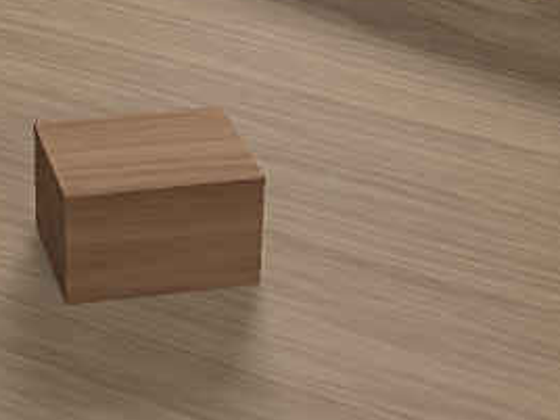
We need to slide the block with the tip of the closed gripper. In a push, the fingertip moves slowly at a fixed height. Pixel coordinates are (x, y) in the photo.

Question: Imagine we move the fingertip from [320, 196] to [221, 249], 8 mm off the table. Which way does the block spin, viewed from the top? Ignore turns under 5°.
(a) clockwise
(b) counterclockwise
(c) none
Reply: a
